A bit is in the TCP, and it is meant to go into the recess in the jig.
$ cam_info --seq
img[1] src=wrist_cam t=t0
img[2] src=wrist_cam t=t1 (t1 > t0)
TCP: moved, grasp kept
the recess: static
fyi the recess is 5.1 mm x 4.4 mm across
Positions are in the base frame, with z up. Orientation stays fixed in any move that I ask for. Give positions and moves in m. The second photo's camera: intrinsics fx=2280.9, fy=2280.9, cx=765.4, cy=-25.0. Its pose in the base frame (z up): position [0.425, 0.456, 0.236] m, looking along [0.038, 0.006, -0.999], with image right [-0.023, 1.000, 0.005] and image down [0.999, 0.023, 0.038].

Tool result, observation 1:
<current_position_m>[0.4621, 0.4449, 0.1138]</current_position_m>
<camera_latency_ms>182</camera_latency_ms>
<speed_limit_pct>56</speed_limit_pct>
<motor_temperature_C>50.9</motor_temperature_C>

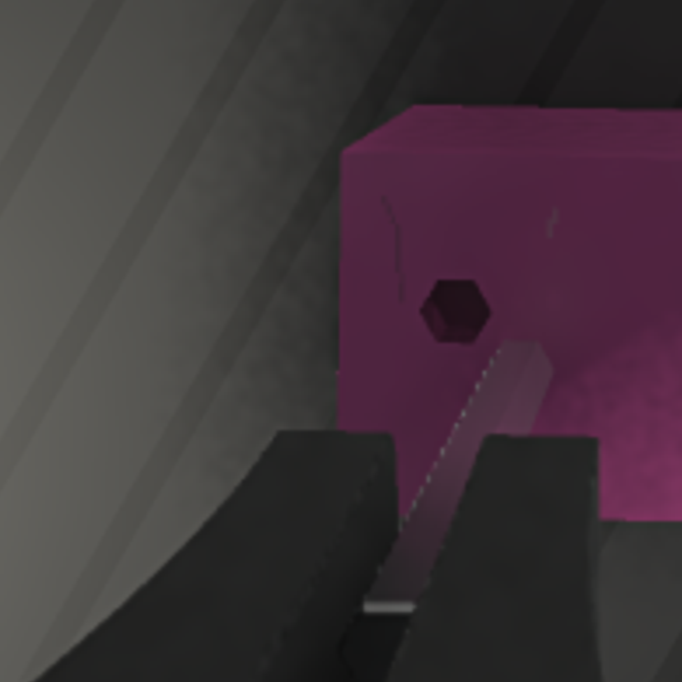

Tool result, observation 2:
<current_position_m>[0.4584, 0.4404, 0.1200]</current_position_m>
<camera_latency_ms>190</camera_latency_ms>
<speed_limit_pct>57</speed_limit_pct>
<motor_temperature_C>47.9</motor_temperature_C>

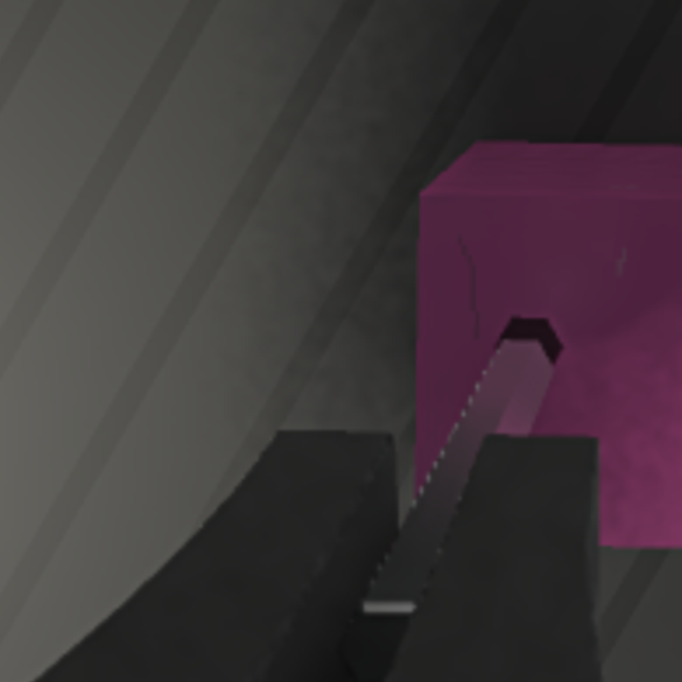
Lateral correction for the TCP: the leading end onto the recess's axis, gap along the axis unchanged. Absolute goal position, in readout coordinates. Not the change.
[0.4584, 0.4402, 0.1200]
